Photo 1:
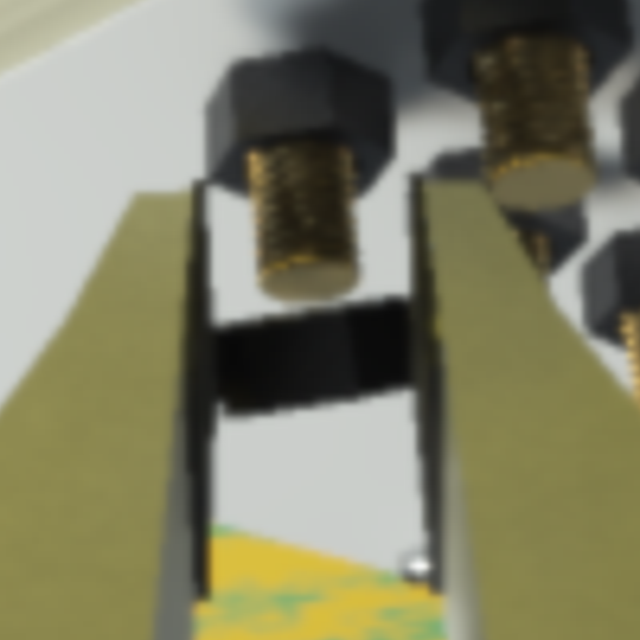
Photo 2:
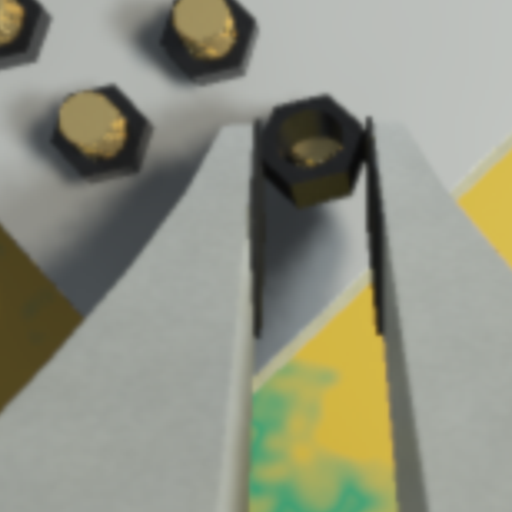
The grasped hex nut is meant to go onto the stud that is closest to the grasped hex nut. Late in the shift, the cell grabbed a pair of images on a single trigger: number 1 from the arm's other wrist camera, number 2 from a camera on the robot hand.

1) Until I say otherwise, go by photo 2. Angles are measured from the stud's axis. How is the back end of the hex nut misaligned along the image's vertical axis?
Tilted up

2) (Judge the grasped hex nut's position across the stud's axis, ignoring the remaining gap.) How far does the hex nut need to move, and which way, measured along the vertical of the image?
4 mm toward the top

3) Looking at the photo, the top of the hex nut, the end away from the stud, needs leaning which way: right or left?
right
